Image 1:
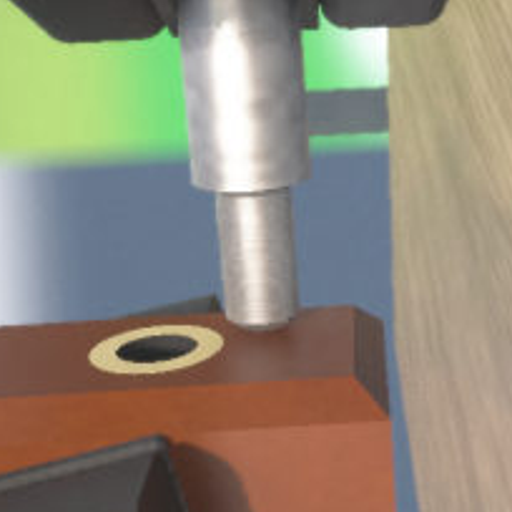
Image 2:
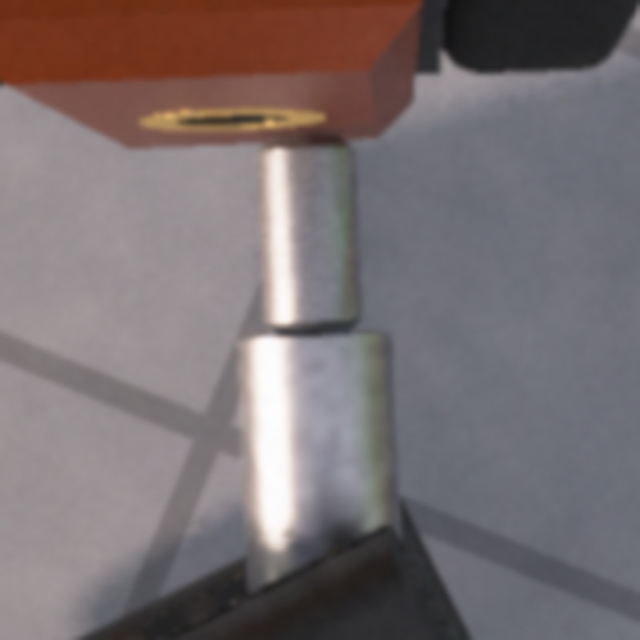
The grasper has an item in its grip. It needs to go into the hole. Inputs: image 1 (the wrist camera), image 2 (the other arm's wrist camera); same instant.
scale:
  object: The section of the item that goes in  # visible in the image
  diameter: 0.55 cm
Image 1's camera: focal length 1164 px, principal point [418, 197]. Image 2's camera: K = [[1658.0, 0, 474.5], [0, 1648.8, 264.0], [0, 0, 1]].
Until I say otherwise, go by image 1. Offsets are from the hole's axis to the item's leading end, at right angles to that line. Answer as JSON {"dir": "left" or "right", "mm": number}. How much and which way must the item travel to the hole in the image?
{"dir": "left", "mm": 7.8}
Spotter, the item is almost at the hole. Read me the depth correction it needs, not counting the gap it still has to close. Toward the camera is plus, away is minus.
+2.1 mm
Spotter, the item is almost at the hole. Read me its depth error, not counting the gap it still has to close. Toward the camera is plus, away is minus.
-2.1 mm
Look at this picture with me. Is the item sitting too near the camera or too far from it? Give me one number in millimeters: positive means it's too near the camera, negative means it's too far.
-2.1 mm
